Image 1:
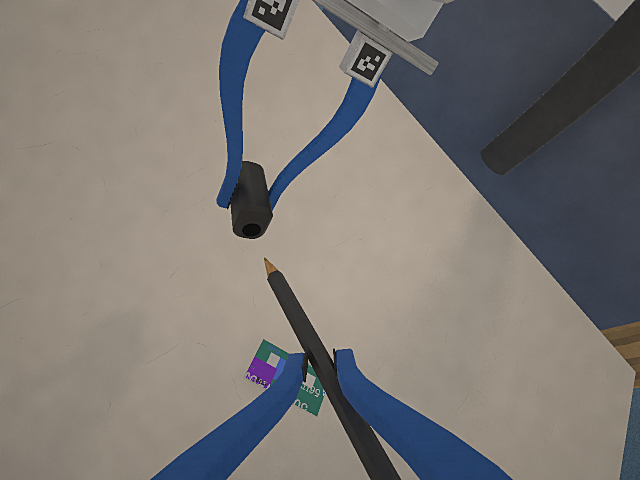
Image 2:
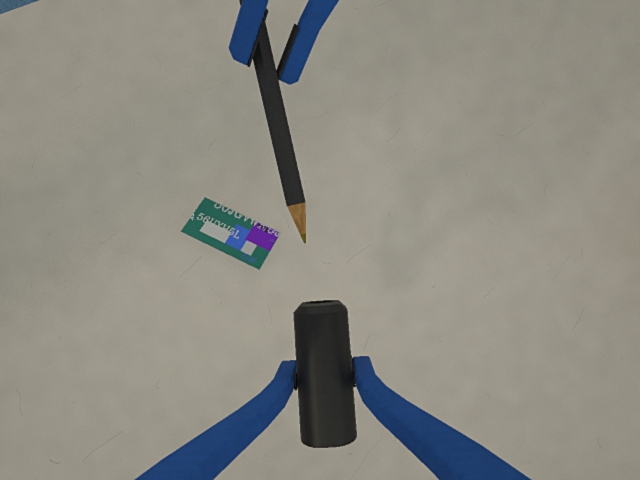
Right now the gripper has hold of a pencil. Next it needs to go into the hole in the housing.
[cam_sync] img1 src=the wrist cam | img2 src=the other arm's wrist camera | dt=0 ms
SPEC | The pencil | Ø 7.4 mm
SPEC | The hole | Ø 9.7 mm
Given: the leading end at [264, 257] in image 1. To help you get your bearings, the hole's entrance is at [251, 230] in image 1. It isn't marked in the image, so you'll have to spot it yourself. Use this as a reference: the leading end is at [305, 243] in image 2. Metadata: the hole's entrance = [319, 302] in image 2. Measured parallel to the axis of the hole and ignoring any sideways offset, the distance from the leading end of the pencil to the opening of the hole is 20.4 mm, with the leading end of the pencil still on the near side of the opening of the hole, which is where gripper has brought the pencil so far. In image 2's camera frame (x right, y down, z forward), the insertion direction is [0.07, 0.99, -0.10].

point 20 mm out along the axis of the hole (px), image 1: [255, 259]
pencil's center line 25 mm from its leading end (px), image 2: [288, 170]
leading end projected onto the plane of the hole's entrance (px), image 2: [308, 303]
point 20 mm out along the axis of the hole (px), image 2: [315, 244]
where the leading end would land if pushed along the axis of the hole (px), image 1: [259, 227]

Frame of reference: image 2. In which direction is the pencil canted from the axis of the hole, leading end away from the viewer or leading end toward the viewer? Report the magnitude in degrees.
13 degrees away
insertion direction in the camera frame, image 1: [-0.23, -0.72, 0.65]

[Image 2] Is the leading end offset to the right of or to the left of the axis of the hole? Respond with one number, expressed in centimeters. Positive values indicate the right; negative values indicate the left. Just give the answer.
-0.36

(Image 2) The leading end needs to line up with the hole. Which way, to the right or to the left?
right

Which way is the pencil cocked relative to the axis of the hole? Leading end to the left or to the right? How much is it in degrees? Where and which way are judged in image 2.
9 degrees right

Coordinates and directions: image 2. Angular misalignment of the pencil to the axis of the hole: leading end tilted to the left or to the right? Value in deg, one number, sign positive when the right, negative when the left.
9
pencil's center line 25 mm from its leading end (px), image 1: [284, 293]

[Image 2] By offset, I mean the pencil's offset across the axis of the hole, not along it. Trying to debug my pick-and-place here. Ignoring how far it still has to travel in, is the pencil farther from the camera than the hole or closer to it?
Closer

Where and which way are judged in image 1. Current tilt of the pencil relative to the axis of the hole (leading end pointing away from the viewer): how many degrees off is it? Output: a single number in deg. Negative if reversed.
8
